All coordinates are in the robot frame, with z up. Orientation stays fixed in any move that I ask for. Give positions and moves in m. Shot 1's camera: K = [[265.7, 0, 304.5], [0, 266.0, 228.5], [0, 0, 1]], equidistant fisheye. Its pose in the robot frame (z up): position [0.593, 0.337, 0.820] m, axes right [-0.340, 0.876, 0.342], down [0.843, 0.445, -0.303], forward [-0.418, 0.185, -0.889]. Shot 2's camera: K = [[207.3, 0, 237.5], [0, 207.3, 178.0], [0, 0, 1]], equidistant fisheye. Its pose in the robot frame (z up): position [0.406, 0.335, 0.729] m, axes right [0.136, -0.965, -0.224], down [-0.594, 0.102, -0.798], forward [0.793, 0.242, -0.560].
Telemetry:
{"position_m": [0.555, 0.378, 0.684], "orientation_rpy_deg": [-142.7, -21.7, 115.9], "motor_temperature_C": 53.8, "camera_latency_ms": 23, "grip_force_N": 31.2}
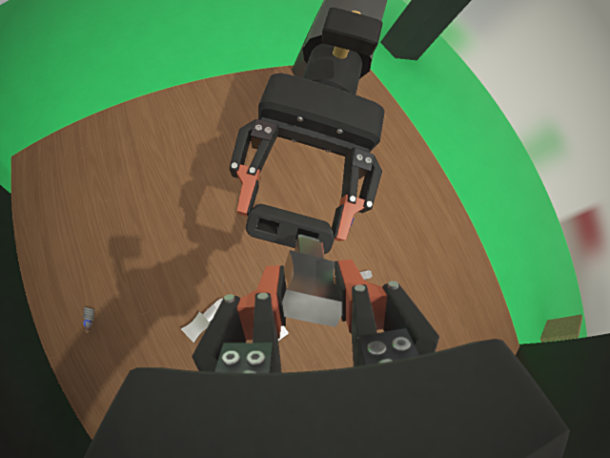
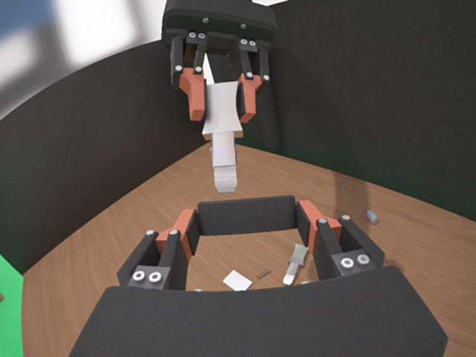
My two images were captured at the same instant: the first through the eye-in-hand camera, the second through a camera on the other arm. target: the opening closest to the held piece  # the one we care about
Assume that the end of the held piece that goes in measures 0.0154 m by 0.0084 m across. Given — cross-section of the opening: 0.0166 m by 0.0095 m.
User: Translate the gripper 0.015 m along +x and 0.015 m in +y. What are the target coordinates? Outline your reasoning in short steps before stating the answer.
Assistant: Now at [0.555, 0.378, 0.684]
Move by [0.015, 0.015, 0.000]
x: 0.555 + 0.015 = 0.570
y: 0.378 + 0.015 = 0.393
z: 0.684 + 0.000 = 0.684
Final answer: [0.570, 0.393, 0.684]
